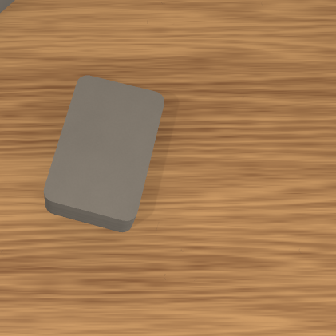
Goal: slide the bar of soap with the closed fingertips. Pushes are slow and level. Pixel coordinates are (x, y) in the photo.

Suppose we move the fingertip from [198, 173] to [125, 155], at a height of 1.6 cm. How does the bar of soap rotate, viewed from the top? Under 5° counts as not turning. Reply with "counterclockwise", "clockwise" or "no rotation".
no rotation

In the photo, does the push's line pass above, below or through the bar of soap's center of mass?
Through it

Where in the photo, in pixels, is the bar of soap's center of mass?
[104, 152]
